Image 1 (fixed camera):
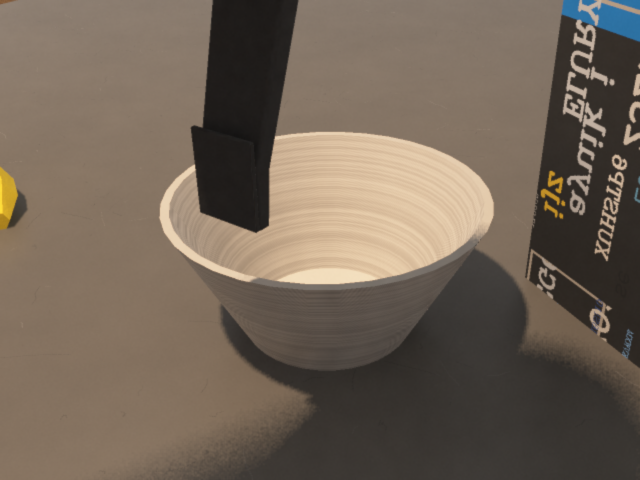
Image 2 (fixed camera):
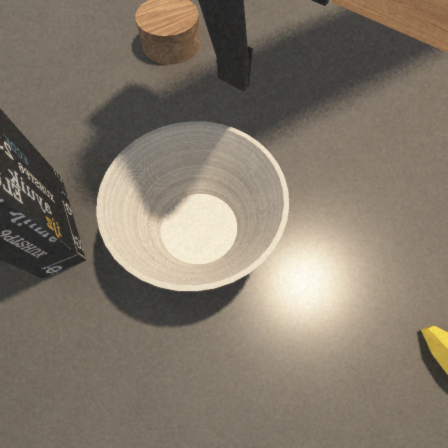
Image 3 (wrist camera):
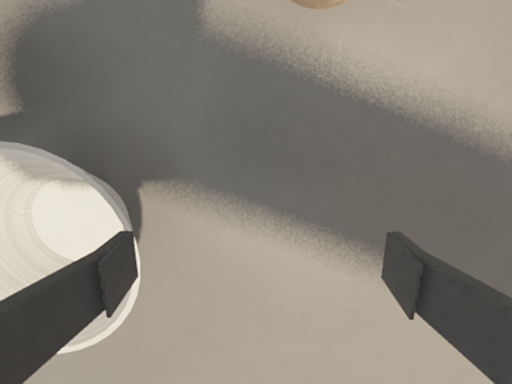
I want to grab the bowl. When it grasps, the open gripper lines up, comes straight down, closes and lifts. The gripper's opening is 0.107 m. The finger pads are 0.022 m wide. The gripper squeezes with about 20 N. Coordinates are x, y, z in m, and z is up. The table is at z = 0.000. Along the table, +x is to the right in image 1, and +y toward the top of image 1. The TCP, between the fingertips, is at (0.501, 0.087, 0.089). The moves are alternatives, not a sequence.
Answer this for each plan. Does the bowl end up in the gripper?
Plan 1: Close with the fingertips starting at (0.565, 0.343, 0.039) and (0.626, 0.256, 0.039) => No.
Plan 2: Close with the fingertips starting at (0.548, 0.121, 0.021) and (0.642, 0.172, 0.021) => No.
